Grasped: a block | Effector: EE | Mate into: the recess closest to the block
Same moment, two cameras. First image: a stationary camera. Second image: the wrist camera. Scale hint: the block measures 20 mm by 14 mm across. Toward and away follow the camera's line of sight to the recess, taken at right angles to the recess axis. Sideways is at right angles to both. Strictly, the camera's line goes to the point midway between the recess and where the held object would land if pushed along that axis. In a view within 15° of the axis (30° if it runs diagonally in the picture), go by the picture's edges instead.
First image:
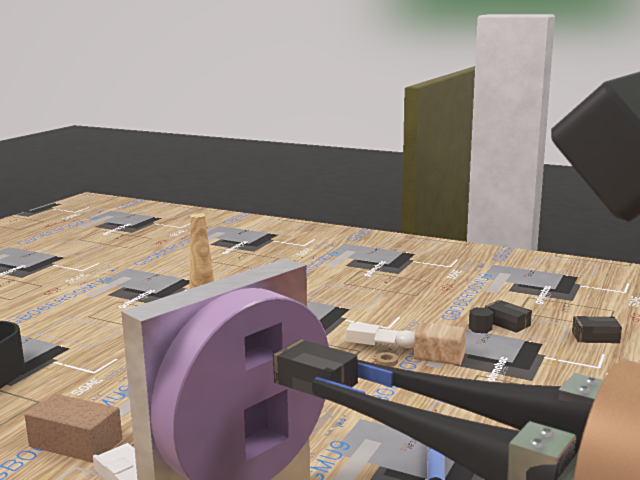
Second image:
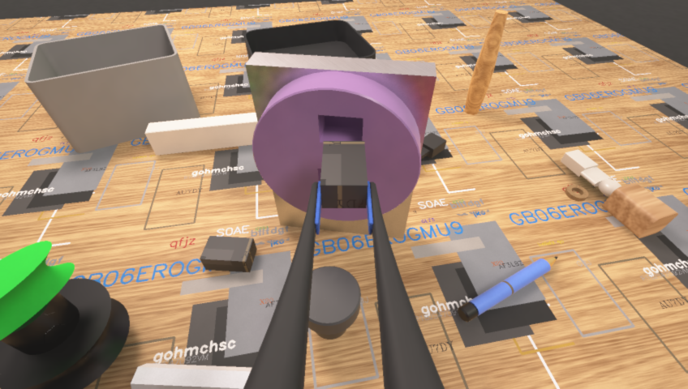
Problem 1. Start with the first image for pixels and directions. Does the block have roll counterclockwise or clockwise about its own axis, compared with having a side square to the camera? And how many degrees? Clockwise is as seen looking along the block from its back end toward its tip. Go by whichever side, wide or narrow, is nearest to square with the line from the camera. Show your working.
Across its tip, its midline runs from (286, 346) to (287, 374)
Square to the camera, that would run from (291, 345) to (282, 375)
So it's rolled about 32° counterclockwise
=> counterclockwise, 32°
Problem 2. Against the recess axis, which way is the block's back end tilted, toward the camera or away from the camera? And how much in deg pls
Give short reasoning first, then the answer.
Tip at (287, 360)
30 mm back along its center line: (340, 376)
If it were straight, that would be at (334, 381)
The difference has a component of 4.0 px away from the camera
At about 1.41 px/mm, that's 4.0 / 1.41 = 2.8 mm
Its back end leans asin(2.8 / 30) = 5° that way, so its tip points toward the camera
=> away, 5°
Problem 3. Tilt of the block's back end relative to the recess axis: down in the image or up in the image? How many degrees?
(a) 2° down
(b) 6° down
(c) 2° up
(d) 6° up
d
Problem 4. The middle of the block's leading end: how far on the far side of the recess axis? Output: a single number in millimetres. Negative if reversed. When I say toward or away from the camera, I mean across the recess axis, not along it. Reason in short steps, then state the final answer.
The first image: tip at (287, 360), recess at (264, 346)
The second image: tip at (343, 152), recess at (340, 130)
Let g be the gap along the axis, d the offset away from the first image's camera, and s the offset downward in the first image
s ≈ 1.6 mm
In the first image it looks 12.3 mm out along the axis: 0.72 g + 0.69 d = 12.3
In the second image it looks 4.4 mm across the axis (right is positive): 0.92 d - 0.4 s = 4.4
Solving: g = 11.8 mm, d = 5.5 mm
=> 5.5
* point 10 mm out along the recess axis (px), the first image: (278, 352)
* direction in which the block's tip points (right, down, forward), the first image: [-0.80, -0.14, 0.58]
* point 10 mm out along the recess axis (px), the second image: (337, 142)
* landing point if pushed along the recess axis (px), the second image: (347, 138)
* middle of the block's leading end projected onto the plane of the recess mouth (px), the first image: (270, 352)
